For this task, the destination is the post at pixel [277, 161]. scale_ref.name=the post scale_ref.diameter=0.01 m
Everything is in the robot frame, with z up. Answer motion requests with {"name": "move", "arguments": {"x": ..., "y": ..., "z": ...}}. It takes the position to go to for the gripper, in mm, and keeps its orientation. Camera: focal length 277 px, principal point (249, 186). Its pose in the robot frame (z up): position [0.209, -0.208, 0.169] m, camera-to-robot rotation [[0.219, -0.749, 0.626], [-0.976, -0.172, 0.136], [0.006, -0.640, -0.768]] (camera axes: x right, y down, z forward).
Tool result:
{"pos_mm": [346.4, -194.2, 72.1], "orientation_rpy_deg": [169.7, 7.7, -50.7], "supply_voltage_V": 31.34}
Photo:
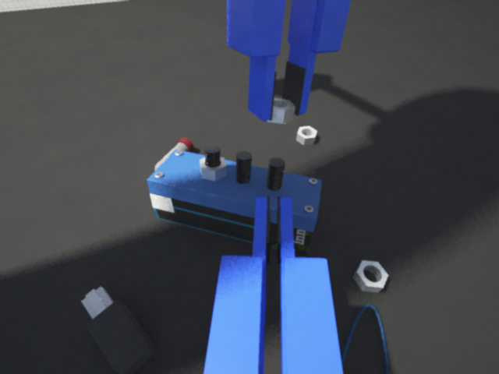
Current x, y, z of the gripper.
[346.4, -194.2, 72.1]
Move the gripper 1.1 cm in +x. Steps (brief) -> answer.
Now at [346.4, -194.2, 72.1]
Move by [11.0, 0.0, 0.0]
x: 346.4 + 11.0 = 357.4
y: -194.2 + 0.0 = -194.2
z: 72.1 + 0.0 = 72.1
Answer: {"name": "move", "arguments": {"x": 357.4, "y": -194.2, "z": 72.1}}
